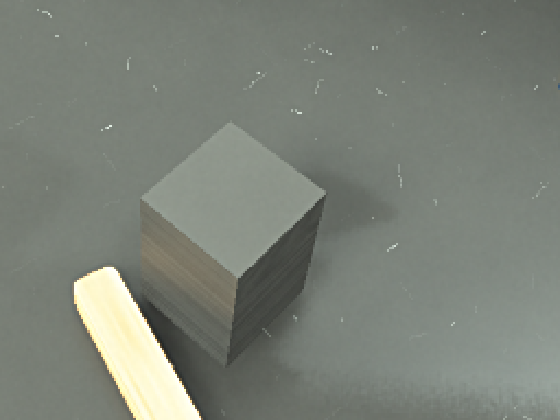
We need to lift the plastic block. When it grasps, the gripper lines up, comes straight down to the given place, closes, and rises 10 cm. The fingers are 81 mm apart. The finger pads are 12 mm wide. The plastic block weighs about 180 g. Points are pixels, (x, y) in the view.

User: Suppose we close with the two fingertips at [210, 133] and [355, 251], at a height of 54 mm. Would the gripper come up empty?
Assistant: No
